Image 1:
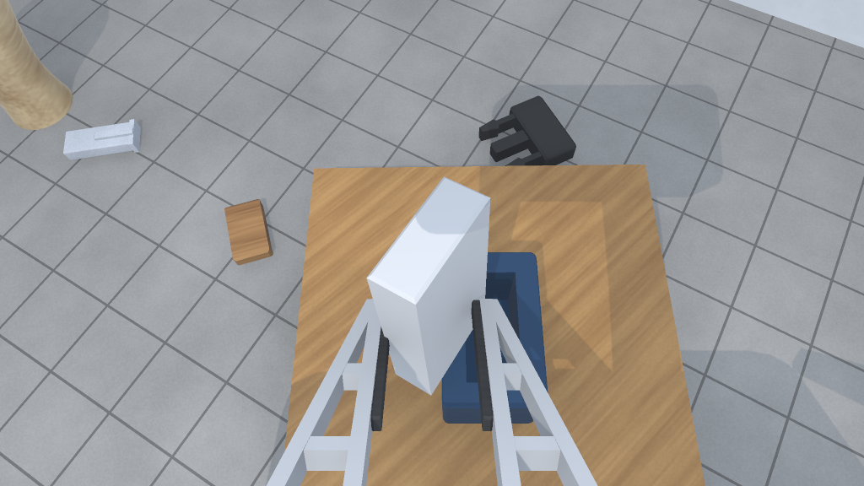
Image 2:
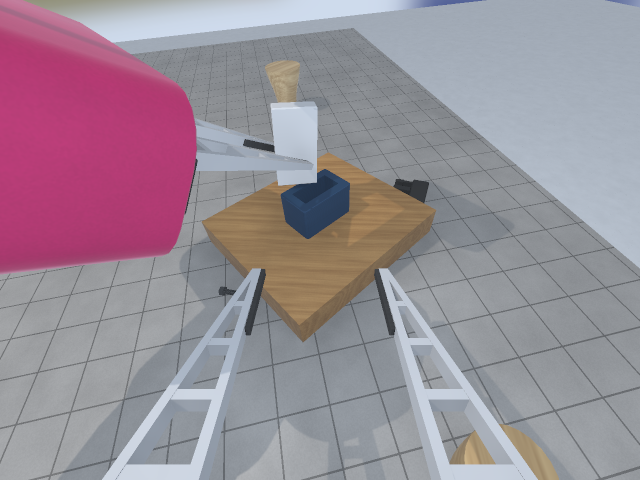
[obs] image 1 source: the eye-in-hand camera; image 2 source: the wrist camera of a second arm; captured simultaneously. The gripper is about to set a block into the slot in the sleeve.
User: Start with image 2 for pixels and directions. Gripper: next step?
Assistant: Tilt the block's rear end 4 deg left and 5 deg towards the camera, pivoting on its tip. Twist it 32 deg counterclockwise, as seen from its rear end. Shift the block 13 mm right and 8 mm towards the camera. Then slide it straight in.

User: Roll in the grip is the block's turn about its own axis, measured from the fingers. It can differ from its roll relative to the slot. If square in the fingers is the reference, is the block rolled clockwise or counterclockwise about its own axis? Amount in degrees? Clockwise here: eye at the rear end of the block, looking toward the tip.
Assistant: Clockwise, 32 deg
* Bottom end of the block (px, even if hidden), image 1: (441, 342)
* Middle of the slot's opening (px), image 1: (491, 325)
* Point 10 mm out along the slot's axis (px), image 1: (494, 313)
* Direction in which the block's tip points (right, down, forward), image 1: [0.05, 0.54, 0.84]
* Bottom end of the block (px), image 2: (296, 180)
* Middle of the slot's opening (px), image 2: (315, 188)
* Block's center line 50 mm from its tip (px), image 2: (293, 111)
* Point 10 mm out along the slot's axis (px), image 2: (314, 177)
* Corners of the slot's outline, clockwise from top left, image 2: (292, 194), (324, 175), (338, 183), (305, 203)
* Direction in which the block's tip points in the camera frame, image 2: [-0.02, 0.75, 0.67]
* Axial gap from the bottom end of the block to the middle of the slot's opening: 3 mm
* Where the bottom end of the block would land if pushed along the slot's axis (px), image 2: (297, 184)
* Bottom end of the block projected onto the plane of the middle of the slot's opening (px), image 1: (441, 345)
